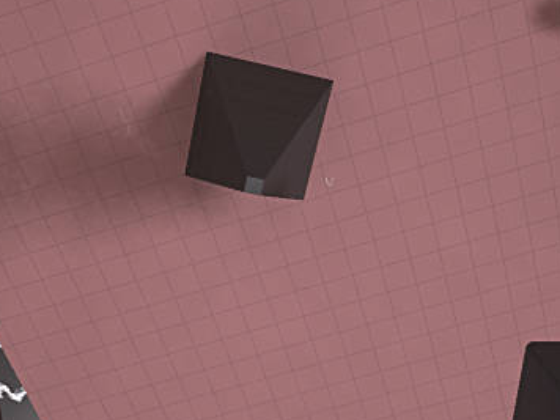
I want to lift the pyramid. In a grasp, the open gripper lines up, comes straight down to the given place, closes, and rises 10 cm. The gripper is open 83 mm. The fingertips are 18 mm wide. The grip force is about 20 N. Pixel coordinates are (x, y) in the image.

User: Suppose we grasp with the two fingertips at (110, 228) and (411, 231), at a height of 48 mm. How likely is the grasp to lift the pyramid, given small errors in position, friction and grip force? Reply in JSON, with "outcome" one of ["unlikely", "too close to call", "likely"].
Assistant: {"outcome": "unlikely"}
